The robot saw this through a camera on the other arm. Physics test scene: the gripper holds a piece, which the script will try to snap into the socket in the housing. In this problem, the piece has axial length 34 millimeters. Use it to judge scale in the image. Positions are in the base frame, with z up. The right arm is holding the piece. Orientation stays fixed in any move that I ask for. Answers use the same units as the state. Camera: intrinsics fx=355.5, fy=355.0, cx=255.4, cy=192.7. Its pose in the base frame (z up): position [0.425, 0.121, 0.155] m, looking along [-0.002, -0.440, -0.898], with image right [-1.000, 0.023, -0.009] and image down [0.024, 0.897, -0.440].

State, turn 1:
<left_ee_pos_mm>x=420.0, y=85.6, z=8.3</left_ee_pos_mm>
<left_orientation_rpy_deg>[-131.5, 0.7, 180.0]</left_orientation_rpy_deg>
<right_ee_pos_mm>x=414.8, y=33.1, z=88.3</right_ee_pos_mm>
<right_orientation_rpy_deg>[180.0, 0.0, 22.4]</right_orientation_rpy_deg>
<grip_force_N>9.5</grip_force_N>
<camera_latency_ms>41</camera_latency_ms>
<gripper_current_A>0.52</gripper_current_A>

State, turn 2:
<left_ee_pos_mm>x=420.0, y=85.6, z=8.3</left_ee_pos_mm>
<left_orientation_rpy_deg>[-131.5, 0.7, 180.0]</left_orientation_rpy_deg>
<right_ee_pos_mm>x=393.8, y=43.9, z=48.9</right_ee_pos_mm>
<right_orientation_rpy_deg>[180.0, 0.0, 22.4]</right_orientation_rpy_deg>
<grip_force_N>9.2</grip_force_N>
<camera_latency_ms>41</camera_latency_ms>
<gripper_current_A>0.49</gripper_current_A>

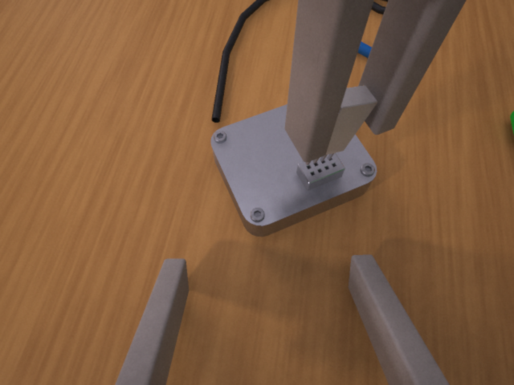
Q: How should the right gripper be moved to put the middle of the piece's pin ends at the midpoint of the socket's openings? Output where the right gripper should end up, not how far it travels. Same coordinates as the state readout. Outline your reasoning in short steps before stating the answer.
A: Now at x=393.8, y=43.9, z=48.9
Move by x=-4.2, y=-2.6, z=-10.8
x: 393.8 - 4.2 = 389.6
y: 43.9 - 2.6 = 41.3
z: 48.9 - 10.8 = 38.1
Answer: x=389.6, y=41.3, z=38.1
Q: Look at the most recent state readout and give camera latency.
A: 41 ms
